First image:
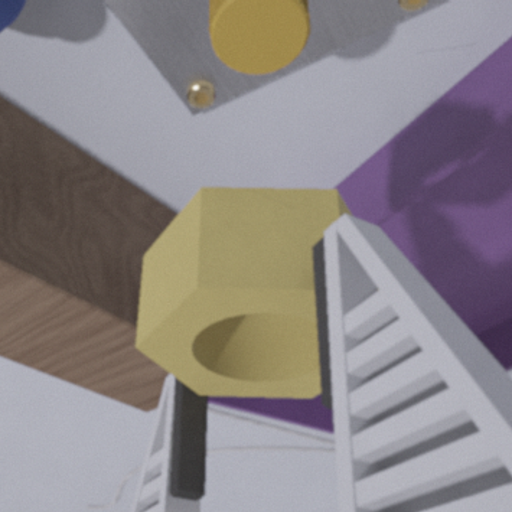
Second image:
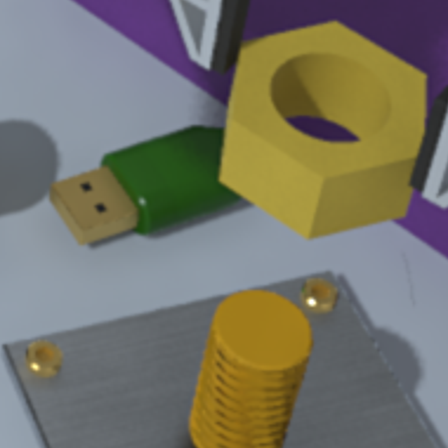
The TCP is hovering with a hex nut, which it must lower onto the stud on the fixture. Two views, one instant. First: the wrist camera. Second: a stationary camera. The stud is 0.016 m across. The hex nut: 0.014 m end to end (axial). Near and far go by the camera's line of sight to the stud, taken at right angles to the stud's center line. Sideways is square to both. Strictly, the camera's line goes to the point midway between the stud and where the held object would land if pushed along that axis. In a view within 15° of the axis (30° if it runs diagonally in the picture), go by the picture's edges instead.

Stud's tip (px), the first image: [259, 35]
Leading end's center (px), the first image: [260, 256]
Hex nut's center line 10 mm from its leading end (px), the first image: [261, 323]
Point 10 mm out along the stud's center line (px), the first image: [262, 80]
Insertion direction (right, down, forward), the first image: [0.00, -0.88, 0.48]
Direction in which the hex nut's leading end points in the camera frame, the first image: [0.03, -0.87, 0.50]
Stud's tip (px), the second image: [263, 327]
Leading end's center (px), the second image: [314, 159]
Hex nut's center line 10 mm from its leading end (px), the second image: [325, 114]
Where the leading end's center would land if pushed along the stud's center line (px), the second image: [266, 336]
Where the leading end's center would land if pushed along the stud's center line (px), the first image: [249, 39]
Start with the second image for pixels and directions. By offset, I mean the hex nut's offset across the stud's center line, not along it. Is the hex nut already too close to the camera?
Yes
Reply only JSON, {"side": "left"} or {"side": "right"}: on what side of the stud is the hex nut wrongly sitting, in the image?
{"side": "right"}
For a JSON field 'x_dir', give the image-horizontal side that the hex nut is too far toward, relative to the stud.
right
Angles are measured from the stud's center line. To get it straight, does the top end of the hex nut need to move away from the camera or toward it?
Away
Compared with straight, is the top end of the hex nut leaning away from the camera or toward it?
Toward
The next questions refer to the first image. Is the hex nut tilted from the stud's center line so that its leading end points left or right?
Right
